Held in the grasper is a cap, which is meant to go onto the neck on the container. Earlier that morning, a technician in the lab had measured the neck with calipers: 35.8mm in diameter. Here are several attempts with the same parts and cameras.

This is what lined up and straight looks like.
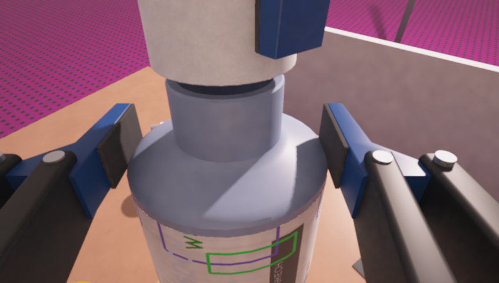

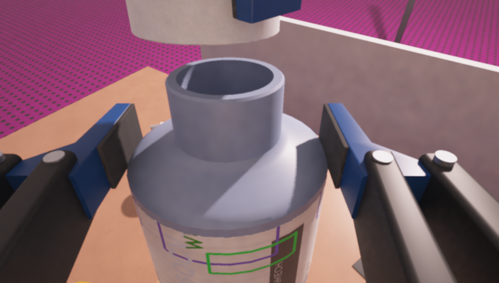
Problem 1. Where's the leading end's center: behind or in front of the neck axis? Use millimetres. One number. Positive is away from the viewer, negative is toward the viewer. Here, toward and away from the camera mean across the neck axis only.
4.9
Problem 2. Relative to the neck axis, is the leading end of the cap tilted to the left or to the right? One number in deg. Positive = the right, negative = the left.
-1
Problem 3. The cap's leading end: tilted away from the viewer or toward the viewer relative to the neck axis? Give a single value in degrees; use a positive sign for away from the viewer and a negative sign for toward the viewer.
-2

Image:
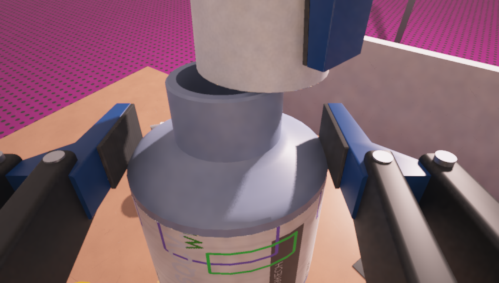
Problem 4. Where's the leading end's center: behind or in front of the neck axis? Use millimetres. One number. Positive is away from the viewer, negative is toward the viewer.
6.2
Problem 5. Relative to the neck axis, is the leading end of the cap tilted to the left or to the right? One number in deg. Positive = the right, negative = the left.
-1
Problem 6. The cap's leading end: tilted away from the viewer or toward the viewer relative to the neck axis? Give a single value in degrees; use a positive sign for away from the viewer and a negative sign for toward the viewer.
2
